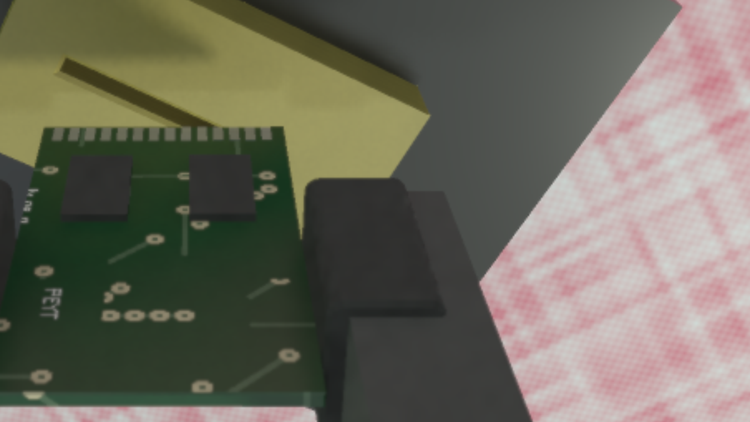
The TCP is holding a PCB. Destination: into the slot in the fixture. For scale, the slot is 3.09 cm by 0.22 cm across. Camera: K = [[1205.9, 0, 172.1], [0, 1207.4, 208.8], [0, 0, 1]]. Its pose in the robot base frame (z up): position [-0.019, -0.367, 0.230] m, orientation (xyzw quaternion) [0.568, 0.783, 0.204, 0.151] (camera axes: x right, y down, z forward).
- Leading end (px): [163, 132]
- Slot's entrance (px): [166, 113]
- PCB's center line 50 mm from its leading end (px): [153, 371]
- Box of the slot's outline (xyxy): [58, 59, 270, 165]
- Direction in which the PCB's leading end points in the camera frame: [0.01, -0.49, 0.87]
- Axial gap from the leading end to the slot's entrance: 10 mm
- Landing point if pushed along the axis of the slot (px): [164, 98]
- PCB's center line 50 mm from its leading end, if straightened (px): [157, 371]
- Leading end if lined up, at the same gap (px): [165, 147]

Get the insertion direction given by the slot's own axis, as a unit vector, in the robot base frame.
[0.00, 0.00, -1.00]

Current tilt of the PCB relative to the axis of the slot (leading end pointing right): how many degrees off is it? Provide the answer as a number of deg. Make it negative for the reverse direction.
0.4

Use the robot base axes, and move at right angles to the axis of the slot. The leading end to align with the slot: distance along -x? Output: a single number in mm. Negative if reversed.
-2

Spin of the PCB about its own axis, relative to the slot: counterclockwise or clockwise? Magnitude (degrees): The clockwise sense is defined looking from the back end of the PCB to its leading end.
Counterclockwise, 26.9 deg

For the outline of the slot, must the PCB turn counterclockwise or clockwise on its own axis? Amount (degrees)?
Clockwise, 26.9 deg

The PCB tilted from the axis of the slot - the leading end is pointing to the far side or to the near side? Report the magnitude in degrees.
0.0 deg

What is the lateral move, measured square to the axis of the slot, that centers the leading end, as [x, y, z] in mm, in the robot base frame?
[2.0, 0.9, 0.0]

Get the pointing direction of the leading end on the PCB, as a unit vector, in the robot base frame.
[0.00, 0.01, -1.00]
